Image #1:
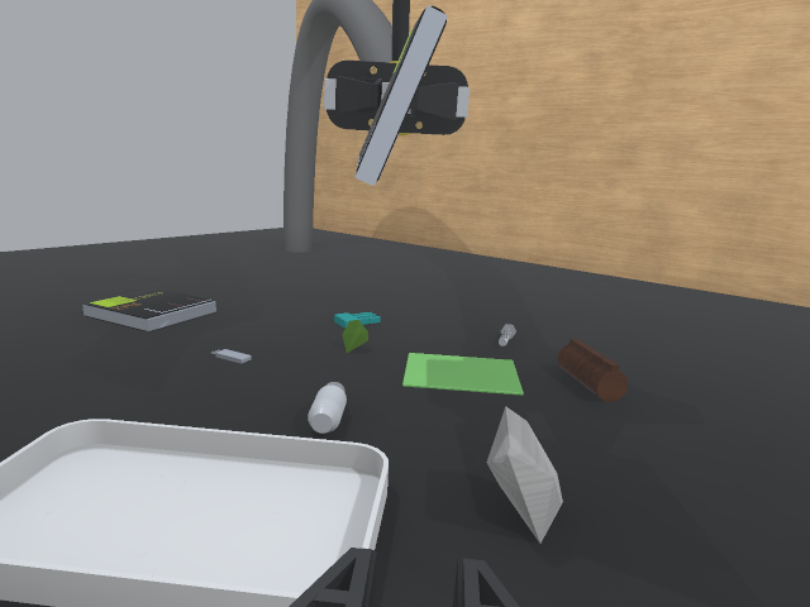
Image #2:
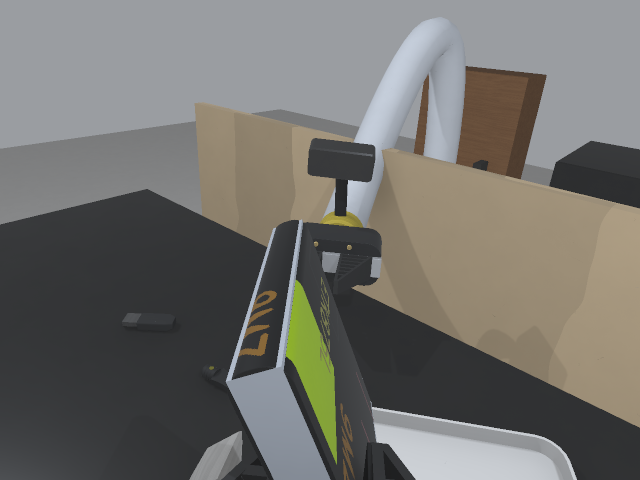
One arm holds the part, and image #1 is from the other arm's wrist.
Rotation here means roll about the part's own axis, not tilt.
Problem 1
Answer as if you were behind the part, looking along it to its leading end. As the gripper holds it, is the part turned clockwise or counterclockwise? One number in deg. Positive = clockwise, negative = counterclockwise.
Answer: -21.3
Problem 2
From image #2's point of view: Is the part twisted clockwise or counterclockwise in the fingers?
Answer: counterclockwise
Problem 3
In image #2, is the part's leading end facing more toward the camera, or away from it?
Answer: away
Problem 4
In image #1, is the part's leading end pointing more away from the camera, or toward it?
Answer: toward
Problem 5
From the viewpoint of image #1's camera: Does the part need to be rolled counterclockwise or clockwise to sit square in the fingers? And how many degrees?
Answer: counterclockwise, 21.3°
